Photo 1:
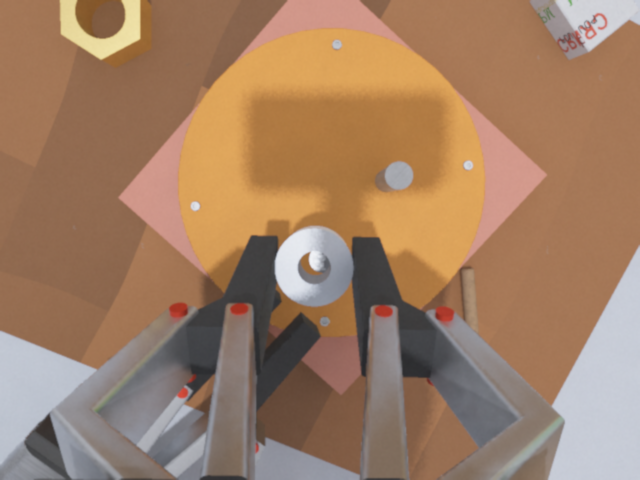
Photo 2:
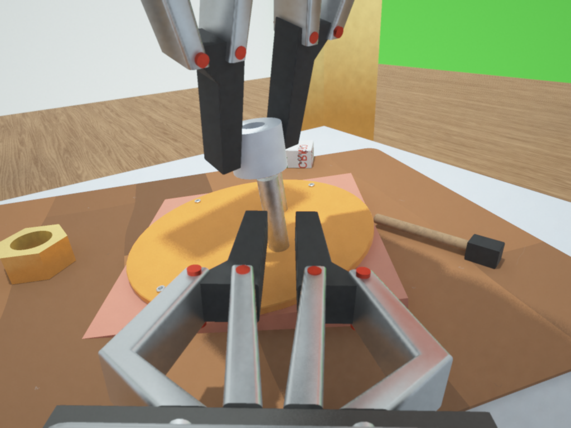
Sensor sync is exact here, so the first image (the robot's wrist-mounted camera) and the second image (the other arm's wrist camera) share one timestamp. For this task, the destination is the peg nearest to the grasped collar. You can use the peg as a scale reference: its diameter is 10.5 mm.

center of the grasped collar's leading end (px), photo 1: [315, 260]
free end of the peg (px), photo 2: [267, 176]
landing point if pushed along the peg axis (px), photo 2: [262, 178]
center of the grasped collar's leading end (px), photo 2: [260, 168]
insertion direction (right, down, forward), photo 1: [0.02, -0.07, 1.00]

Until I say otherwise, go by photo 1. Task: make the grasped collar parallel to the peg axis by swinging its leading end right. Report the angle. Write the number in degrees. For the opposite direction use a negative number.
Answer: 0
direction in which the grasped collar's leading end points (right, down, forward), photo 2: [0.14, 0.88, 0.46]
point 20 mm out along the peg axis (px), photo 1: [322, 265]
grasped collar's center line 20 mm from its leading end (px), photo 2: [253, 127]
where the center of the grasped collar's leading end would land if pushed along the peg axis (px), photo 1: [315, 258]
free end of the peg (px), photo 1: [323, 259]

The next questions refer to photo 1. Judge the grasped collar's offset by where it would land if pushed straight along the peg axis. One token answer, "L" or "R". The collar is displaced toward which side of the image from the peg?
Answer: L

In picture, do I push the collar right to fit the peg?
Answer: Yes
